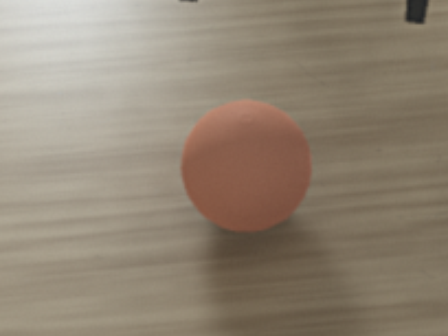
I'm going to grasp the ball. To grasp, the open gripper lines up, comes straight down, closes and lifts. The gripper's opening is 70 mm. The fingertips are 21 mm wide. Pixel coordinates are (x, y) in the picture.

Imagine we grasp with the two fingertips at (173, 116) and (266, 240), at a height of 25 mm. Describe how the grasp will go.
It's held firmly, and lifts cleanly.
